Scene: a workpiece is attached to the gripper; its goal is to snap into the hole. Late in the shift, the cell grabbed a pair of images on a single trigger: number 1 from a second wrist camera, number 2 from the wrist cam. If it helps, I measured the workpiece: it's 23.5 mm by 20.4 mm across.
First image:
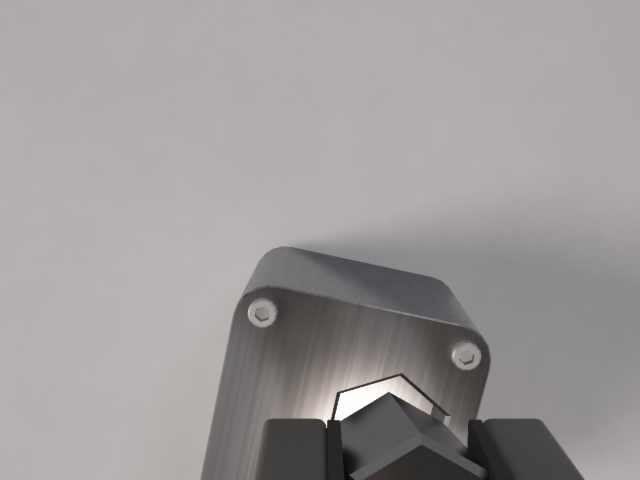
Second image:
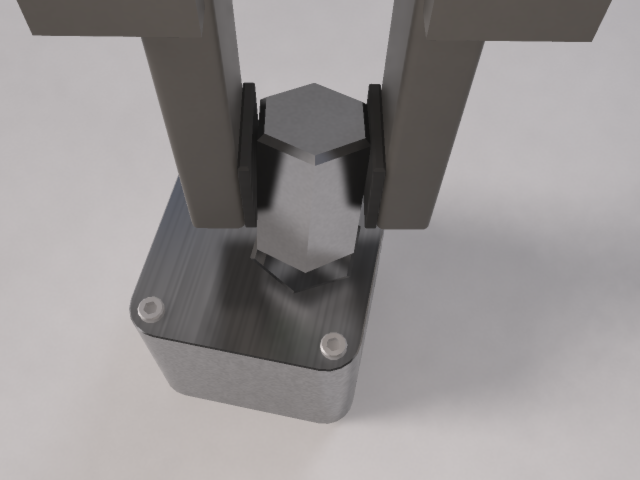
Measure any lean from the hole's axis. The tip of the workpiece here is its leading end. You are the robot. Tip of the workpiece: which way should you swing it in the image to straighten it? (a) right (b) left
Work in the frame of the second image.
a
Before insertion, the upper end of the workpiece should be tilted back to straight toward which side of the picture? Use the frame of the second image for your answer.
Left
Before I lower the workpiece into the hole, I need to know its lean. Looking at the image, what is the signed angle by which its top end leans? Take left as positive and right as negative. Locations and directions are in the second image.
-4.3°
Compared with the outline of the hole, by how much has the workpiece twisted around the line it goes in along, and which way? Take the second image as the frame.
Anticlockwise, 12.1°.
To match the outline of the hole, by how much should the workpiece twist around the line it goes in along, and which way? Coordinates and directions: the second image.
Clockwise, 12.1°.
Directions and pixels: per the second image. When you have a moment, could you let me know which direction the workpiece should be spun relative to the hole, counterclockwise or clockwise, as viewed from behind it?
Clockwise
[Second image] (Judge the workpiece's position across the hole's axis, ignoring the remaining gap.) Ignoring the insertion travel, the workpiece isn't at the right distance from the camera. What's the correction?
Move it farther from the camera.
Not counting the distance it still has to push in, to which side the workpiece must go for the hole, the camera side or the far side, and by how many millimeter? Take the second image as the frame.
To the far side, 1 mm.
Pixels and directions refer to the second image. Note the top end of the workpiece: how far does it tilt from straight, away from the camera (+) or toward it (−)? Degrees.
11.1°
